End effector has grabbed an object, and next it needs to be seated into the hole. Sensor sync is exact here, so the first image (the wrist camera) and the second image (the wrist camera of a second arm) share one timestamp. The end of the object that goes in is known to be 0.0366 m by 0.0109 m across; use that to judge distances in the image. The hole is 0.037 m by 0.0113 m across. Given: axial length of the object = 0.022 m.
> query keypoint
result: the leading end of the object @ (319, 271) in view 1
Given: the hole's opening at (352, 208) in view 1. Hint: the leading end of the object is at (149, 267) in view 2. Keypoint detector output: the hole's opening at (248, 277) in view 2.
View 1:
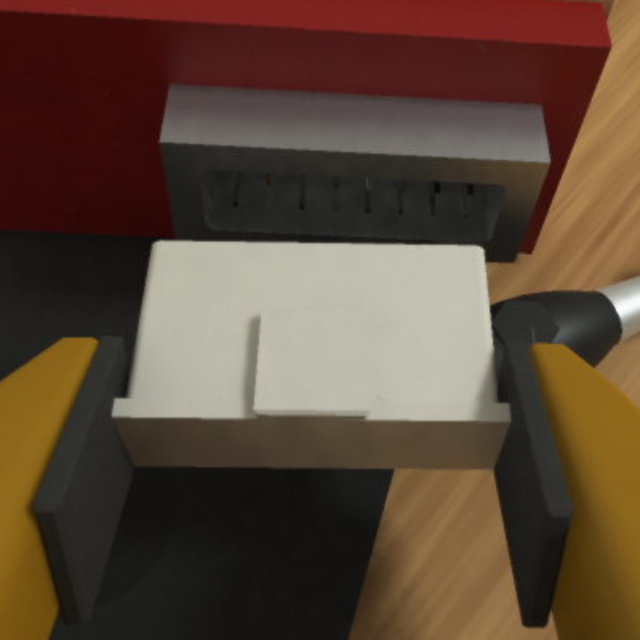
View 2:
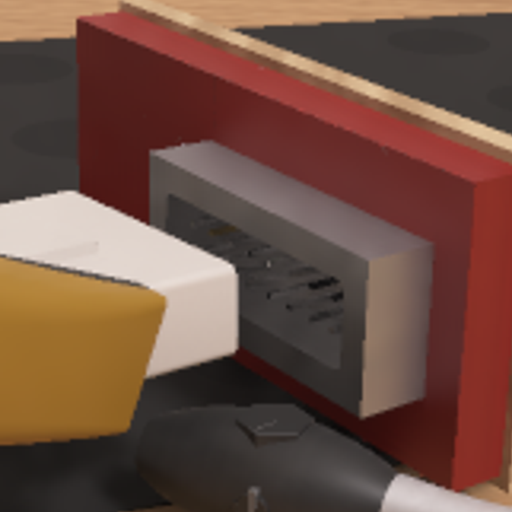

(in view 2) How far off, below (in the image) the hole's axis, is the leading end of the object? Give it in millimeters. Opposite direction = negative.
-4.0
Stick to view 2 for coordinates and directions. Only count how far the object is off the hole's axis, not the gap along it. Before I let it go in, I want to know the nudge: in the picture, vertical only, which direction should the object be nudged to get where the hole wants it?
Down
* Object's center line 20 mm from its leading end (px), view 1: (313, 428)
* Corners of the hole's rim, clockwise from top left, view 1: (199, 169), (508, 184), (489, 243), (206, 229)
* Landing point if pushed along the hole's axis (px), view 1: (322, 193)
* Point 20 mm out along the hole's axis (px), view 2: (108, 312)
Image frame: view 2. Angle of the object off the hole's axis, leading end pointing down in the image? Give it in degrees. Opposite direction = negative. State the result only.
0
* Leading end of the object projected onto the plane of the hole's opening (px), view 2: (230, 248)
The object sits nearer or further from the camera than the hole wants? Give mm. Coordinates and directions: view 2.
Further, 2.3 mm.
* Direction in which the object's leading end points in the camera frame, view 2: [0.77, -0.20, 0.60]
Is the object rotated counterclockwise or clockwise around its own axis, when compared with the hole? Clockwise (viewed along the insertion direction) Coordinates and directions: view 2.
Counterclockwise
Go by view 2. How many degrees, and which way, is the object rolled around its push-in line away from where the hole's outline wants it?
3° counterclockwise.
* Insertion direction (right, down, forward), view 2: [0.77, -0.20, 0.60]
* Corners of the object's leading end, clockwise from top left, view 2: (70, 188), (237, 265), (238, 356), (73, 269)
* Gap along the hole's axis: 11.9 mm
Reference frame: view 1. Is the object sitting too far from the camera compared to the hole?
No
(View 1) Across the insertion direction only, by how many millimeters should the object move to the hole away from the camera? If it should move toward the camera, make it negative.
+2.7 mm
